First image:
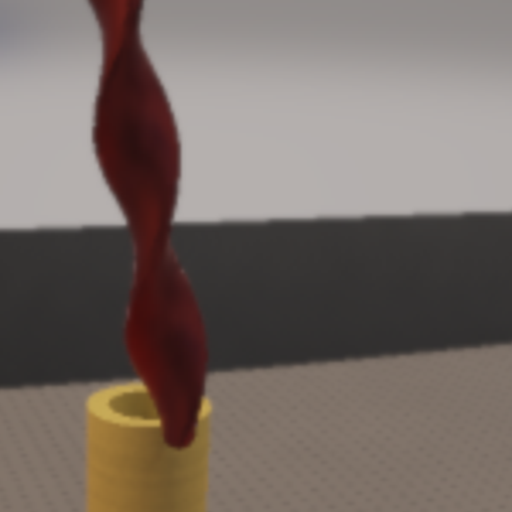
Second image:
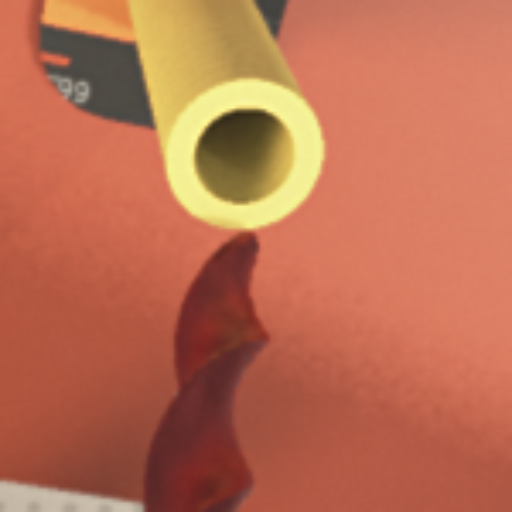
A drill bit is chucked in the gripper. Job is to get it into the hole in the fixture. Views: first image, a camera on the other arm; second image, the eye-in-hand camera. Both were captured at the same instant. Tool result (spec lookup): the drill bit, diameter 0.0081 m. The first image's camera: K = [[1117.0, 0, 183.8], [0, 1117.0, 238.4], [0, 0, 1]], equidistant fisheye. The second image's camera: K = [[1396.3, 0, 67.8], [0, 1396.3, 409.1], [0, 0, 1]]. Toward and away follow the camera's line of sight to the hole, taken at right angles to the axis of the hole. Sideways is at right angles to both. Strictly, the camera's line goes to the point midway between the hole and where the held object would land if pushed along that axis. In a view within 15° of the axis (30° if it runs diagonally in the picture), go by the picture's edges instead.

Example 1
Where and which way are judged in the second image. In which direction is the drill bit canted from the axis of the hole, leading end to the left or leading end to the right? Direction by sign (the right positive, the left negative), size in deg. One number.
12
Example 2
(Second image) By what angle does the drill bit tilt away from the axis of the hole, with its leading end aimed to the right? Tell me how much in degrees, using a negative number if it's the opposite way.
12
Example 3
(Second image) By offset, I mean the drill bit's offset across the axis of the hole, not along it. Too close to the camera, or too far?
Too far.
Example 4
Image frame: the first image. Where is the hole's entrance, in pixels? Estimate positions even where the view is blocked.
[148, 404]
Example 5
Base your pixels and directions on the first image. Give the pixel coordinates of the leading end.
[179, 430]
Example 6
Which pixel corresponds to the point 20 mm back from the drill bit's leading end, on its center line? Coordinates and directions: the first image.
[152, 249]
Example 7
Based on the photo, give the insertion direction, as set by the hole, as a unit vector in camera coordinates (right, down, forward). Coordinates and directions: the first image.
[-0.03, 0.98, 0.21]
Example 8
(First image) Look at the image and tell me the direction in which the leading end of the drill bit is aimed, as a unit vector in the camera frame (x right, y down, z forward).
[0.13, 0.94, 0.33]
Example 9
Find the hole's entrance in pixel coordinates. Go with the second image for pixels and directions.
[244, 156]
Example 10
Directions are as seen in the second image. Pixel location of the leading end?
[233, 267]
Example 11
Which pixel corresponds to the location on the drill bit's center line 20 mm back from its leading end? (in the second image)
[214, 385]
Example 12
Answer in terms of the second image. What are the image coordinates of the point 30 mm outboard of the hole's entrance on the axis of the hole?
[300, 309]
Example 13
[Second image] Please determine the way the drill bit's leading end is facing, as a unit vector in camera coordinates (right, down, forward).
[0.17, -0.55, 0.81]
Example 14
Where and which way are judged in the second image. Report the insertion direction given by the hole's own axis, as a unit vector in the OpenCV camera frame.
[-0.02, -0.51, 0.86]
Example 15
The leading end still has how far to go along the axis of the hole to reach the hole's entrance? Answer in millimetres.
0.9 mm
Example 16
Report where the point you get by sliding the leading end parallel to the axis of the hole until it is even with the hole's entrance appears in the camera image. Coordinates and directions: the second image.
[232, 263]
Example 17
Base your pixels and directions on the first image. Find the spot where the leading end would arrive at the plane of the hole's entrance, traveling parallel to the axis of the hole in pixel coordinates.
[179, 438]
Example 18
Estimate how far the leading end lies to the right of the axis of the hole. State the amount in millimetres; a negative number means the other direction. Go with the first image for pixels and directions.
3.3
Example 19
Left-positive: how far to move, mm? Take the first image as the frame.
3.3 mm
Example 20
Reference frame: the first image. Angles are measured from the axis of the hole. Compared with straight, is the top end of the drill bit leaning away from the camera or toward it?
Toward
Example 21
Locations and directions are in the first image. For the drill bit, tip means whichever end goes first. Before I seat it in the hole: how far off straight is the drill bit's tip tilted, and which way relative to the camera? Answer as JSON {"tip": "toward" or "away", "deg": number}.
{"tip": "away", "deg": 7}
